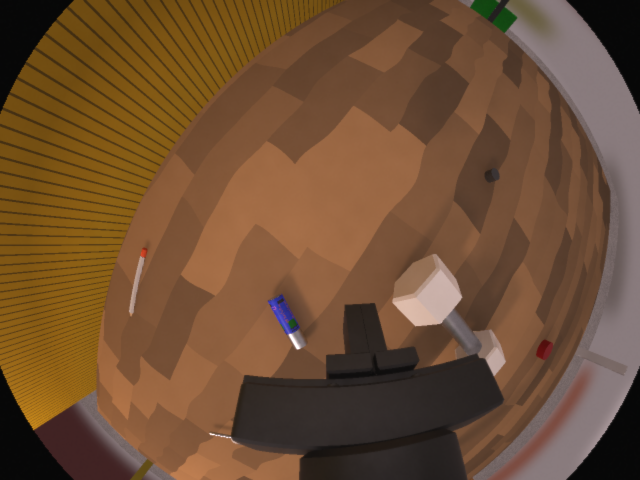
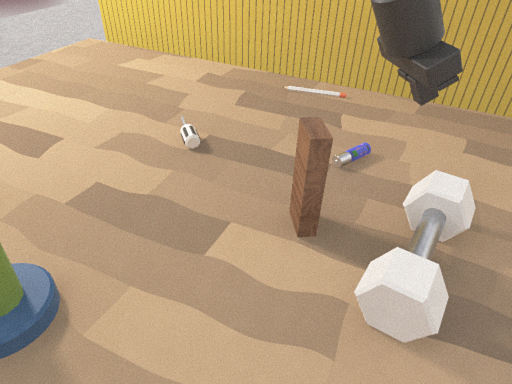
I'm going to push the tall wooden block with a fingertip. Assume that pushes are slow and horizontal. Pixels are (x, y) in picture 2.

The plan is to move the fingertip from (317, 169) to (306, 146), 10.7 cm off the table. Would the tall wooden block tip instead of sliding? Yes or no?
Yes
